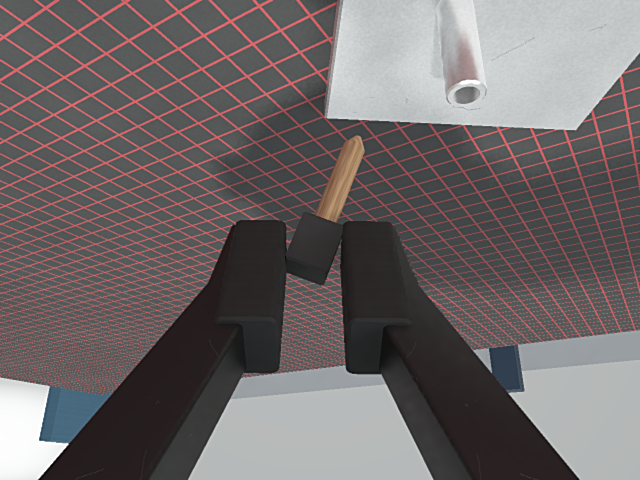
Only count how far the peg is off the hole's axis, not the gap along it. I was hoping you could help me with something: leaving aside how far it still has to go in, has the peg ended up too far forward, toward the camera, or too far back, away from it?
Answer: back
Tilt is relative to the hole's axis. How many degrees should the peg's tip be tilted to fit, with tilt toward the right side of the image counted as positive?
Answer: -19°
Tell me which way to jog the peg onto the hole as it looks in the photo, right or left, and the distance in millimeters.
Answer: Right, 25.1 millimeters
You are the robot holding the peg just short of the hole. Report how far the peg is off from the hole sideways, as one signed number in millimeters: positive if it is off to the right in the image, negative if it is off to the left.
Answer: -25.1 mm
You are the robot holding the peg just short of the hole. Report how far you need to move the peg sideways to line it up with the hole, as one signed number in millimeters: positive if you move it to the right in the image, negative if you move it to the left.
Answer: +25.1 mm
